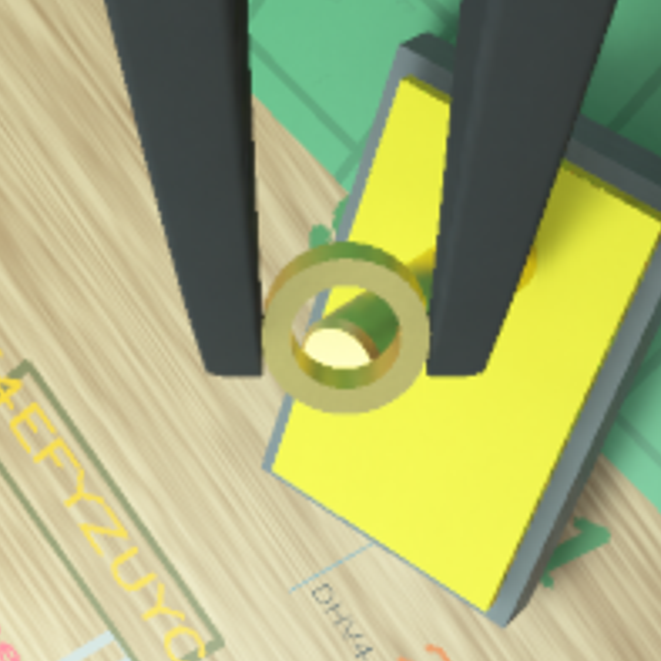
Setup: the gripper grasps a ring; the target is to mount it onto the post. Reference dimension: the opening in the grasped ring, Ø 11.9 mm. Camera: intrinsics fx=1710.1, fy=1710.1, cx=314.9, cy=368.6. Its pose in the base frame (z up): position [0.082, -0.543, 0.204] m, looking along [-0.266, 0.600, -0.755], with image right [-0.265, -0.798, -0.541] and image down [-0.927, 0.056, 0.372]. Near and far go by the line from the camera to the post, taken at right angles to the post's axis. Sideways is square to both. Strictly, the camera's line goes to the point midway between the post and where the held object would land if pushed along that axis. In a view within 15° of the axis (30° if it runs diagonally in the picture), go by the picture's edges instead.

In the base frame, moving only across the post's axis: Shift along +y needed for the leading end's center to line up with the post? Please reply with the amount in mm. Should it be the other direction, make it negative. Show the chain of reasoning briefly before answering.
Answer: Move down in the image ≈ 4.0 mm, along [-0.92, -0.40, 0.00]
Move farther from the camera ≈ 10.5 mm, along [-0.40, 0.92, 0.00]
y: 4.0 × -0.4 + 10.5 × 0.92 = 8.1 mm
So: 8.1
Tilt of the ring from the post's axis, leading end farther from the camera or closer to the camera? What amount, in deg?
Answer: farther, 27°
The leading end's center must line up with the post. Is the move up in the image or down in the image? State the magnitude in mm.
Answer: down, 4.0 mm
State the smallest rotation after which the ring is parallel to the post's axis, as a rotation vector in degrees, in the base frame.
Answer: [-32, 8, 0]
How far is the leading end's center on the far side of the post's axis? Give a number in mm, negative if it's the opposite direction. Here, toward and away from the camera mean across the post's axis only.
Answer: -10.5
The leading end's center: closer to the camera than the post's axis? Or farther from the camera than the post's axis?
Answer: closer
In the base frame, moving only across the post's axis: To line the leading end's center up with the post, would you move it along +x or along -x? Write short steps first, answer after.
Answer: Move down in the image ≈ 4.0 mm, along [-0.92, -0.40, 0.00]
Move farther from the camera ≈ 10.5 mm, along [-0.40, 0.92, 0.00]
x: 4.0 × -0.92 + 10.5 × -0.4 = -7.9 mm
So: -x
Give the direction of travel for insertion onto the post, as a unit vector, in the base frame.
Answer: [0.00, 0.00, -1.00]
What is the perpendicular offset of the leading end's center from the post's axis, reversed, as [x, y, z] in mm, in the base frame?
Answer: [-7.9, 8.0, 0.0]
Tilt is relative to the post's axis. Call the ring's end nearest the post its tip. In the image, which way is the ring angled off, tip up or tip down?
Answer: Tip up
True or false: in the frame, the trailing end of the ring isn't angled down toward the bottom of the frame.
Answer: False
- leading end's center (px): [345, 318]
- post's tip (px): [337, 366]
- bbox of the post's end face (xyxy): [303, 328, 372, 403]
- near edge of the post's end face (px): [363, 348]
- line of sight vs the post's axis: 40°
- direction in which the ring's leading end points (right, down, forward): [0.00, -0.40, 0.92]
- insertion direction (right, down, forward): [0.54, -0.37, 0.75]
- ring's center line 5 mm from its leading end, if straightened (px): [320, 334]
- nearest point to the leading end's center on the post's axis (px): [306, 388]
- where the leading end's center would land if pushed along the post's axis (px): [376, 297]
